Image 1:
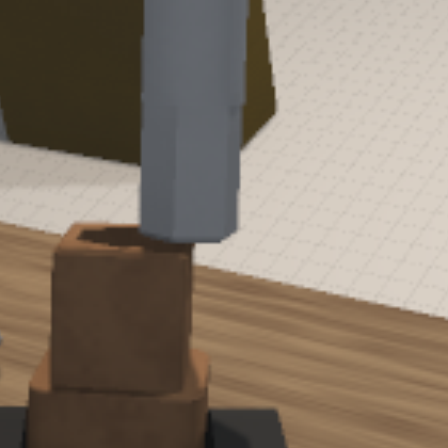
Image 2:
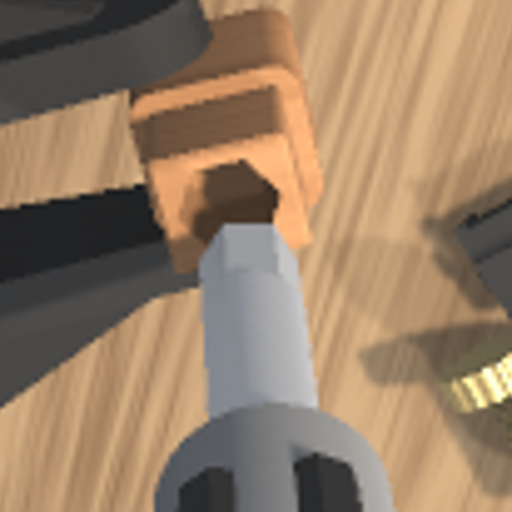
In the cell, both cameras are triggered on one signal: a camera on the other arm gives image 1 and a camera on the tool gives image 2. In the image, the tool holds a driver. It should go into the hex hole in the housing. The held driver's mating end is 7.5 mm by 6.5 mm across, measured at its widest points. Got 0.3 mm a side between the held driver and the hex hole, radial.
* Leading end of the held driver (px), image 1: (188, 236)
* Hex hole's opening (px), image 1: (126, 236)
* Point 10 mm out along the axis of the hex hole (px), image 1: (130, 102)
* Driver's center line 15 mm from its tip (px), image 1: (194, 33)
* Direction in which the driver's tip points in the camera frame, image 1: [-0.03, 0.99, 0.11]
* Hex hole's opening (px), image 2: (229, 206)
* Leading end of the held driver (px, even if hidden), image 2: (248, 258)
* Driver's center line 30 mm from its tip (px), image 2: (267, 457)
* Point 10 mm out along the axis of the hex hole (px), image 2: (232, 264)
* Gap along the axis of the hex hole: 0 mm
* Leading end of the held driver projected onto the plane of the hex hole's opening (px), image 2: (247, 257)
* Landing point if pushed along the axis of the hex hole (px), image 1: (188, 238)

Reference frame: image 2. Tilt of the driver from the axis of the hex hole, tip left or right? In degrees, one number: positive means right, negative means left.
-0.7

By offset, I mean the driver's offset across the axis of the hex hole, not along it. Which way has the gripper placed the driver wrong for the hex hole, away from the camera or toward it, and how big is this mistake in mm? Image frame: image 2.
Away from the camera, 4 mm.

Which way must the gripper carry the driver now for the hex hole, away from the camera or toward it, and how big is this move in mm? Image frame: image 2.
Toward the camera, 4 mm.

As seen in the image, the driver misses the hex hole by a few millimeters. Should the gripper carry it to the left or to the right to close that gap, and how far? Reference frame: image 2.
To the left, 1 mm

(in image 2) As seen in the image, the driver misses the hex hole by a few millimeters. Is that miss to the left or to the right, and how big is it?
To the right, 1 mm

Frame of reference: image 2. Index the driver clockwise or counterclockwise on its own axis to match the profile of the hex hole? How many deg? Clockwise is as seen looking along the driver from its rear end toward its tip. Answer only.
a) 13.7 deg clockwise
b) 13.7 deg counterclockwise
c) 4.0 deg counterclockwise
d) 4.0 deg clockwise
b

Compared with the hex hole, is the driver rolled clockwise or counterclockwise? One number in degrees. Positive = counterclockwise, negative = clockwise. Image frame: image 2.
-13.7
